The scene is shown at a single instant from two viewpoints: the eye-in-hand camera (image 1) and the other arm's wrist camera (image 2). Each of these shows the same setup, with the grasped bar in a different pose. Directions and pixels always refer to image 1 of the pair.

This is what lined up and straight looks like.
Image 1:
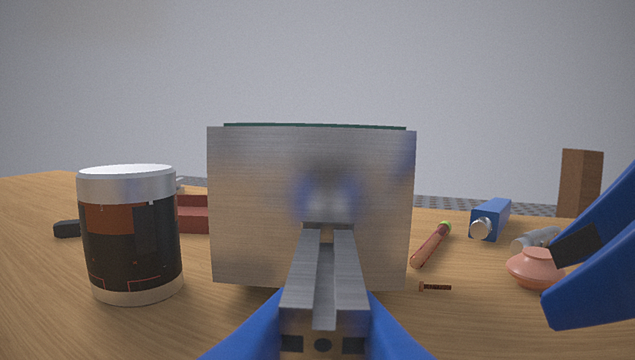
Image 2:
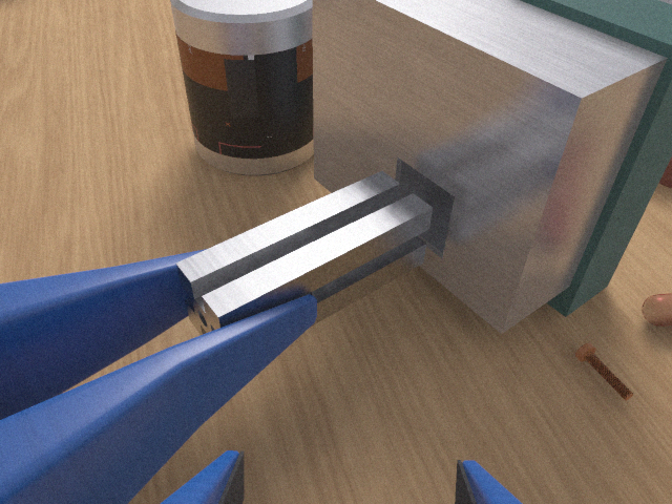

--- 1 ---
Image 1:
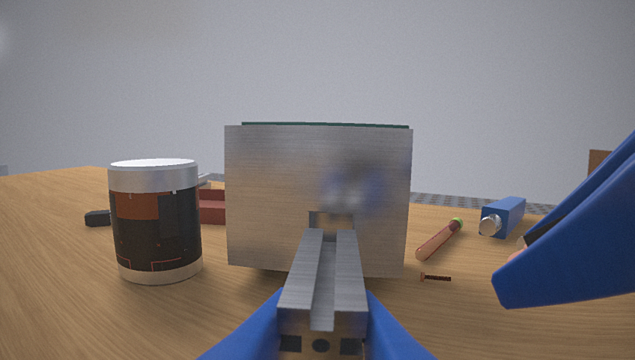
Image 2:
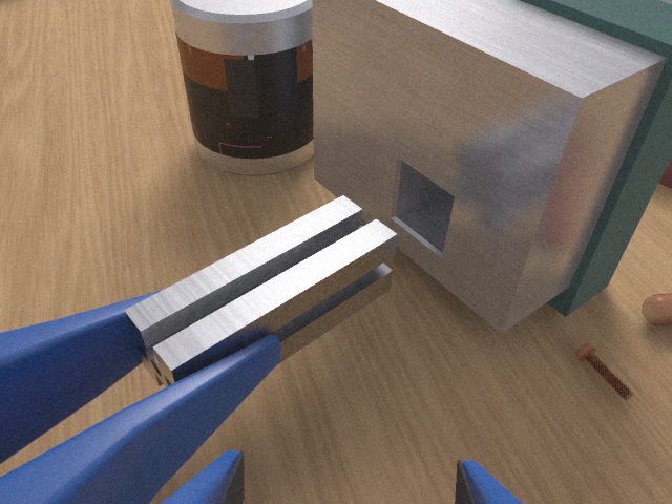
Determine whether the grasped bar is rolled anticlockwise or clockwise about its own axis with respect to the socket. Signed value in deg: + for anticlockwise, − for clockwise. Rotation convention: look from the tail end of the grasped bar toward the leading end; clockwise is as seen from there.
0
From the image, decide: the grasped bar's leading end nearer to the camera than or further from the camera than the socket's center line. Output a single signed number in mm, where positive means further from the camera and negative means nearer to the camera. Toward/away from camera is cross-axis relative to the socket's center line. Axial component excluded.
0.2
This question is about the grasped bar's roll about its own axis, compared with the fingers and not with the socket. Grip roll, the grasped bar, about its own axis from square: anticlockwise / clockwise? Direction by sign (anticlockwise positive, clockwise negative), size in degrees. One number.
0

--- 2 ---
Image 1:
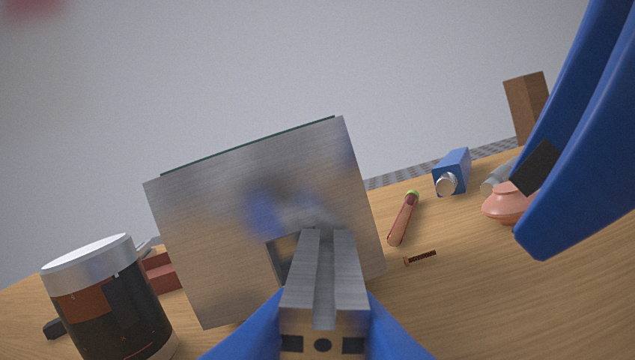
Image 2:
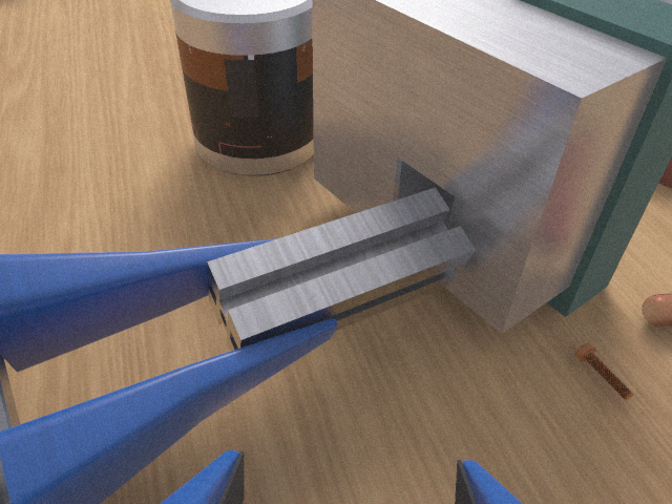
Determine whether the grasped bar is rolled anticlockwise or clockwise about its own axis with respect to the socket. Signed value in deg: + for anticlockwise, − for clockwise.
-19
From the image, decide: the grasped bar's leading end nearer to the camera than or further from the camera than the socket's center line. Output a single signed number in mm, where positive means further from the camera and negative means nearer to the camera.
0.0
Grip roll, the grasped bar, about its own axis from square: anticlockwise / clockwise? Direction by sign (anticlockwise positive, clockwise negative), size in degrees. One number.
0
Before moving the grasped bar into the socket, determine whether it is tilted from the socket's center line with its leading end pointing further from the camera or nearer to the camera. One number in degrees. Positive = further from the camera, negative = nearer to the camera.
0

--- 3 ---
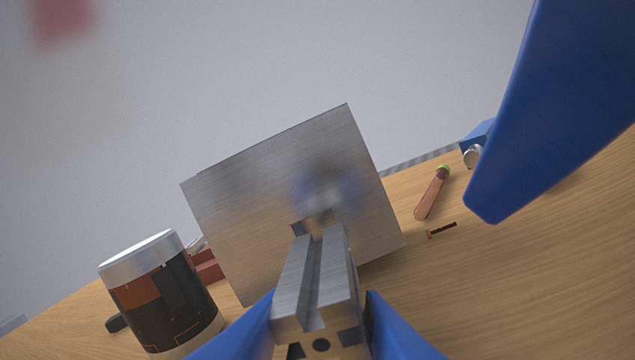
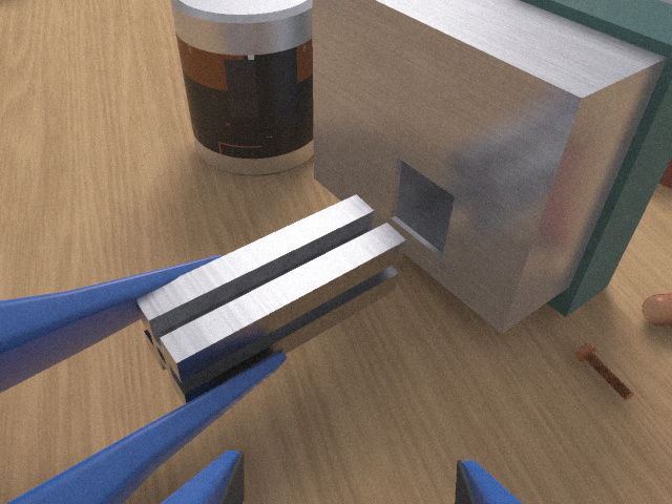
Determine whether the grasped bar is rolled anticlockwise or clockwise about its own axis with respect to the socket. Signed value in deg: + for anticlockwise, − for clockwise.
-5
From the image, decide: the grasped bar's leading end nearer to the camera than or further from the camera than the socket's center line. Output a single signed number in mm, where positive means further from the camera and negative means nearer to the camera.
0.5
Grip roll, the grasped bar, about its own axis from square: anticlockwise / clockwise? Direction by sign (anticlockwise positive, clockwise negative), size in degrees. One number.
21
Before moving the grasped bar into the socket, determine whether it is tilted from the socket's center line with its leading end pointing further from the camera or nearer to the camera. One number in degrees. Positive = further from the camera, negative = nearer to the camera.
0
